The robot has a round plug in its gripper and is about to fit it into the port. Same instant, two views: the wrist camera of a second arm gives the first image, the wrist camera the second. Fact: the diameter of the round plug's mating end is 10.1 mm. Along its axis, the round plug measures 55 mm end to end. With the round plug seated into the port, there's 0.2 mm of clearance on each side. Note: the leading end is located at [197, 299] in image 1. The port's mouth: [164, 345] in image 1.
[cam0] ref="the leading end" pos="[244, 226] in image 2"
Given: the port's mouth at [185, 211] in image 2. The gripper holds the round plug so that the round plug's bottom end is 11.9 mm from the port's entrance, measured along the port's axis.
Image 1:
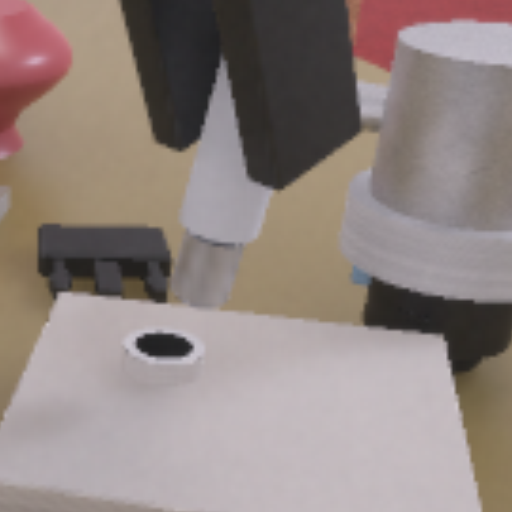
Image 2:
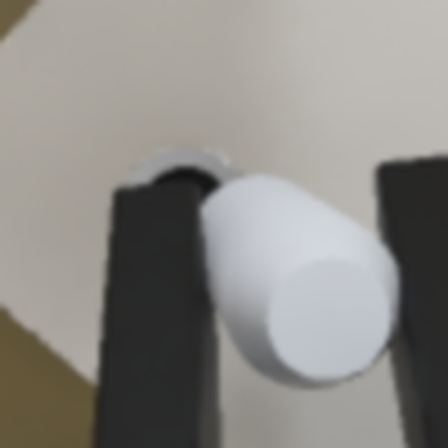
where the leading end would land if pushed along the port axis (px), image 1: [189, 360]
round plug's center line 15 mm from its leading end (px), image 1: [220, 220]
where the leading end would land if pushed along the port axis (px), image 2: [245, 205]
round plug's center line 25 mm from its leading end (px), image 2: [275, 260]
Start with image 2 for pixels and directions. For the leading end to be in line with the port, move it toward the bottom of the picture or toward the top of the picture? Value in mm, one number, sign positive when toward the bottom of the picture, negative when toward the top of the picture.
0.8
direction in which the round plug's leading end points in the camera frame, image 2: [-0.12, 0.14, 0.98]
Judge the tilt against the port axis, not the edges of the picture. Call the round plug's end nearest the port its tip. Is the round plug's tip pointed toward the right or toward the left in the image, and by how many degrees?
Toward the left, 7°
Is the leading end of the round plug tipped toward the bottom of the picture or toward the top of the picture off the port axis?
down
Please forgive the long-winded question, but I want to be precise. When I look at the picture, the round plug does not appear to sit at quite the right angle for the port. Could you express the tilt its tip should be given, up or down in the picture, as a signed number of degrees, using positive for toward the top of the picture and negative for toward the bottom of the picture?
+5°
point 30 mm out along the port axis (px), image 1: [181, 187]
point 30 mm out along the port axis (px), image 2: [170, 274]
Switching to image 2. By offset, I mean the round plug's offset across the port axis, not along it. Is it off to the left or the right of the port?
right
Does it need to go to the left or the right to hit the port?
left
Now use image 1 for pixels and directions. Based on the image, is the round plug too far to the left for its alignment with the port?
No
